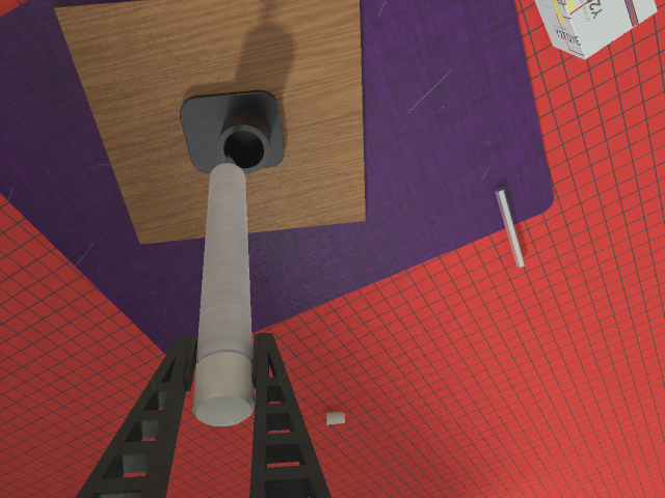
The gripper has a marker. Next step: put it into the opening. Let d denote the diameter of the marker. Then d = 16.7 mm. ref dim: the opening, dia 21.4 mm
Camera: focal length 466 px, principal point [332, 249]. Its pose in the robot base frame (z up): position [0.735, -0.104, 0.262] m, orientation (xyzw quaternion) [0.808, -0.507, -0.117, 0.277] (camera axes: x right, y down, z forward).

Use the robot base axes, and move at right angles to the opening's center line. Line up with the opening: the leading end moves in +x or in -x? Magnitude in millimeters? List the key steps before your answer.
Move right ≈ 7.3 mm, along [0.19, -0.98, 0.00]
Move away from the camera ≈ -2.2 mm, along [-0.98, -0.19, 0.00]
x: 7.3 × 0.19 + -2.2 × -0.98 = 3.5 mm
Final answer: 3.5 mm +x

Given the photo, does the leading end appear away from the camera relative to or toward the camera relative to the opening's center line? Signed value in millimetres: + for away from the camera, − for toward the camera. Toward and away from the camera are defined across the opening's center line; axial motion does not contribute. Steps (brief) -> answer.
Leading end at [228, 156], opening at [244, 150]
Gap along the axis ≈ 7.3 mm
Pushed straight in, it lands at [229, 150]
Its miss has a component of 3.9 px away from the camera
Scale that way ≈ 1.75 px/mm
Offset = 3.9 / 1.75 = 2.2 mm
Final answer: +2.2

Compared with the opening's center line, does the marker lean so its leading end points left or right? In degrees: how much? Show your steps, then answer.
Leading end at [228, 156]
50 mm back along its center line: [227, 209]
If it were straight, that would be at [217, 202]
The difference has a component of 10.9 px right
At about 2.37 px/mm, that's 10.9 / 2.37 = 4.6 mm
Its back end leans asin(4.6 / 50) = 5° that way, so its leading end points left
Final answer: 5° left

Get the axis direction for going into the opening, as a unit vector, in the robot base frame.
[0.00, 0.00, -1.00]

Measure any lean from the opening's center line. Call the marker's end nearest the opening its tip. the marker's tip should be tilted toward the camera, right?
no

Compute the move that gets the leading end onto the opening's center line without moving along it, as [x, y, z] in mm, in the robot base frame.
[3.5, -6.8, 0.0]
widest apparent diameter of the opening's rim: 41 px
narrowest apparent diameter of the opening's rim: 37 px
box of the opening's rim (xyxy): [223, 130, 264, 168]
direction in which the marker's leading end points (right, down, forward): [-0.16, -0.62, 0.76]
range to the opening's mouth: 25.8 cm
